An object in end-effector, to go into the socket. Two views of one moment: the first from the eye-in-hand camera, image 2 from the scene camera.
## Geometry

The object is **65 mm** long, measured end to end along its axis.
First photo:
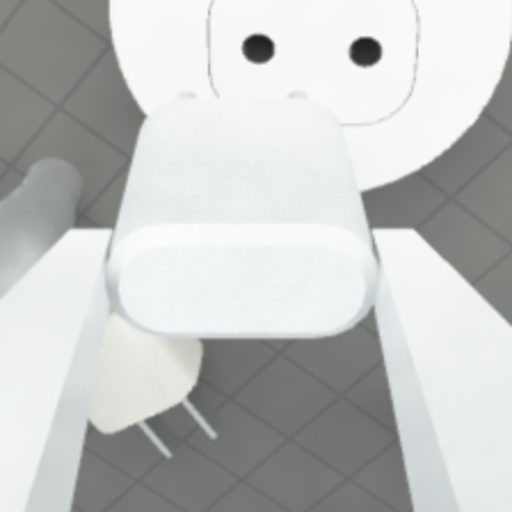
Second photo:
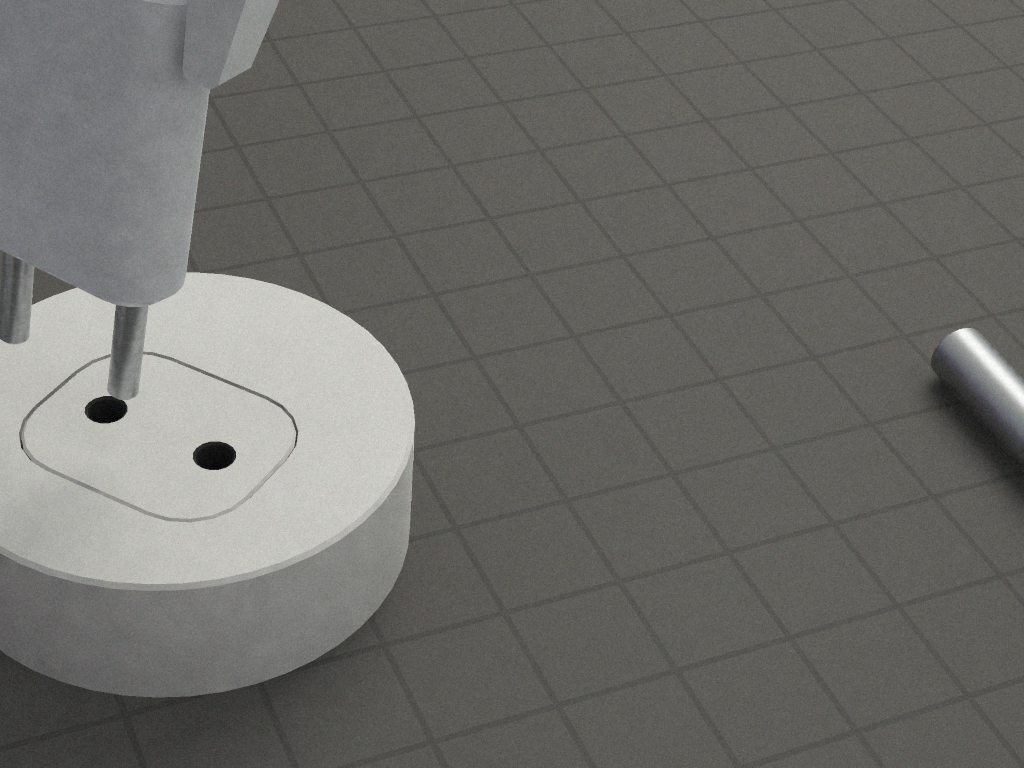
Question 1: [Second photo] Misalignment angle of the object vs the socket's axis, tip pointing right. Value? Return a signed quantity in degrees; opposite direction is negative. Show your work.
Tip at (67, 365)
50 mm back along its center line: (95, 46)
If it were straight, that would be at (35, 53)
The difference has a component of 60.5 px right
At about 8.19 px/mm, that's 60.5 / 8.19 = 7.4 mm
Its tail end leans asin(7.4 / 50) = 9° that way, so its tip points left
Answer: -9

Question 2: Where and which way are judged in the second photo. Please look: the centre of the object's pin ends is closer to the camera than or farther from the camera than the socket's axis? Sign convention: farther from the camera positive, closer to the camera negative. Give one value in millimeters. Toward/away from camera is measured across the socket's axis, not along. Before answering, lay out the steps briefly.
The second photo: tip at (67, 365), socket at (159, 432)
The first photo: tip at (242, 101), socket at (311, 50)
Let g be the gap along the axis, d the offset away from the second photo's camera, and s the offset to the right in the second photo
s ≈ -12.1 mm
In the second photo it looks 10.4 mm out along the axis: 0.75 g + 0.66 d + 0.02 s = 10.4
In the first photo it looks 9.5 mm out along the axis: 0.4 g - 0.68 d - 0.61 s = 9.5
Solving: g = 11.2 mm, d = 3.4 mm
Answer: 3.4

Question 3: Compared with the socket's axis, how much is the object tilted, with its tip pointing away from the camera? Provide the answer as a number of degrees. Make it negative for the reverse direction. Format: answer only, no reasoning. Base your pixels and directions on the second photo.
-2

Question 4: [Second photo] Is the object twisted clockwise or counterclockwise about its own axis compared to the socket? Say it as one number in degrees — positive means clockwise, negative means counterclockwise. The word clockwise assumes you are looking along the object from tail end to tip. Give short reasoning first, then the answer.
Across its tip, its midline runs from (1, 331) to (134, 399)
Matched to the socket, that would run from (1, 331) to (134, 399)
So it's rolled about 0°
Answer: 0
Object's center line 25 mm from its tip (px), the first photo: (242, 156)
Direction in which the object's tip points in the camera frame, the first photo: [0.00, -0.35, 0.94]
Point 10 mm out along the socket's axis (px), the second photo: (156, 379)
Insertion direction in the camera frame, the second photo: [-0.07, 0.77, 0.64]
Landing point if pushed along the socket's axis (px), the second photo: (73, 423)
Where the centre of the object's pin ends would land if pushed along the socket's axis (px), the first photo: (247, 73)
